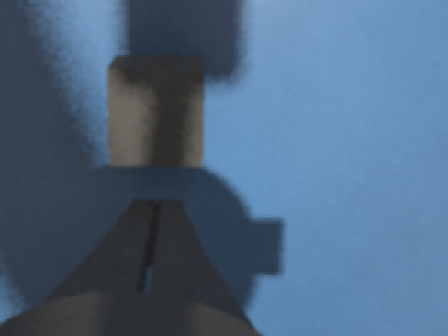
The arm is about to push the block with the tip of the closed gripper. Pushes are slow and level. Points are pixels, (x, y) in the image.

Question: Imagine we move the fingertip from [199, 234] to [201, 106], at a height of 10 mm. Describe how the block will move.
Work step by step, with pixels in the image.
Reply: In the image, it goes mostly up.
The center of mass is at [157, 109].
The push's line passes right of the center of mass.
Pushing up, right of the center of mass, turns it counterclockwise.
Answer: It slides, and turns counterclockwise by about 30° (seen from above).
